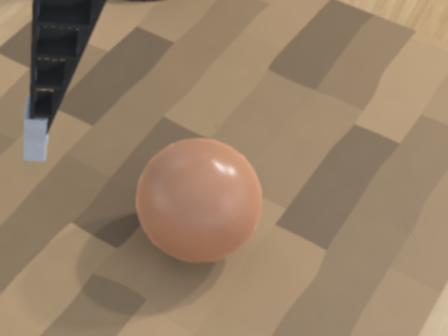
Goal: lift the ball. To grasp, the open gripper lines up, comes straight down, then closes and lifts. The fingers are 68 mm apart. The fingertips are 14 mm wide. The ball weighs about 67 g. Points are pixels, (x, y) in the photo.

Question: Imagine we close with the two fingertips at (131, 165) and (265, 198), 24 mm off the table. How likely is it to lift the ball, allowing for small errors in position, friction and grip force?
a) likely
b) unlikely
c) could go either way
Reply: c
